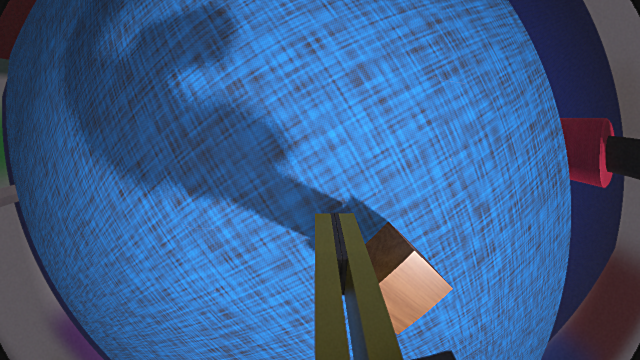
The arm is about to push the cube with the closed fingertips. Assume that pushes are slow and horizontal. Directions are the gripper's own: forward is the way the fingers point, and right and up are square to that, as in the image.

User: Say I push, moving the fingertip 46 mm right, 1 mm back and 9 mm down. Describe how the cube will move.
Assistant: It slides, and turns clockwise by about 45° (seen from above).
